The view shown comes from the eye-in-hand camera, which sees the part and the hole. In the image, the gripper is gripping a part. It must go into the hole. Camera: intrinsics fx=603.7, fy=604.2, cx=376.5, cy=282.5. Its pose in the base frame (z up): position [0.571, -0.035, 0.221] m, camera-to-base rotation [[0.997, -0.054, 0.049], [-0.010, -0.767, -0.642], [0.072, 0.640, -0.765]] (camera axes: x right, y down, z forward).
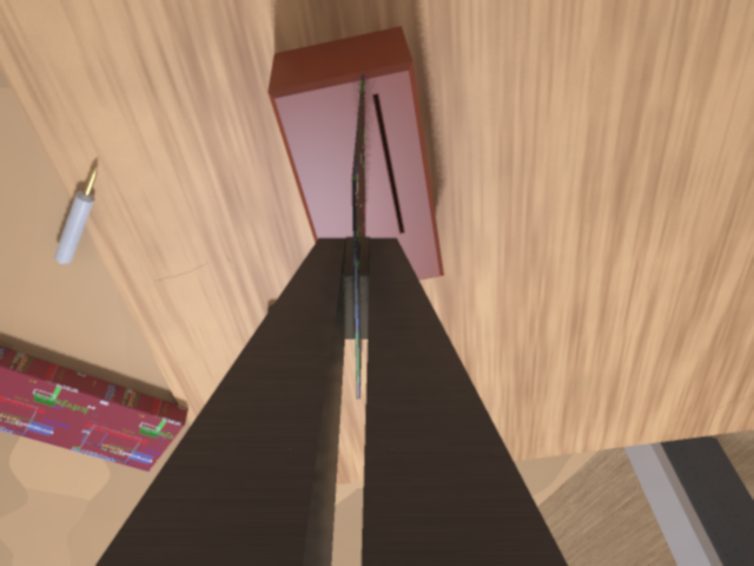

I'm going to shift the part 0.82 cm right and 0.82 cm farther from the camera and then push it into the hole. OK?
No. Swing the part's back end 3° right and 9° farther from the camera, pivoting on its leading end. Twist it 11° counterclockwise, as seen from its back end. Then make that move, and guide it straight in.
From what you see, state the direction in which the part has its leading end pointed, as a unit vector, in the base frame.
[0.07, -0.15, -0.99]
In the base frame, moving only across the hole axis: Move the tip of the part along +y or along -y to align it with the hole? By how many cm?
-y, 0.72 cm
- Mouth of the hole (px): [390, 169]
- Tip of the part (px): [363, 159]
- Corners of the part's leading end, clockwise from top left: [361, 79], [364, 79], [366, 228], [363, 228]
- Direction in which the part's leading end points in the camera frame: [0.00, -0.52, 0.85]
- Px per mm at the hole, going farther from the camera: 2.6
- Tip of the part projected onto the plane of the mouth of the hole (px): [363, 151]
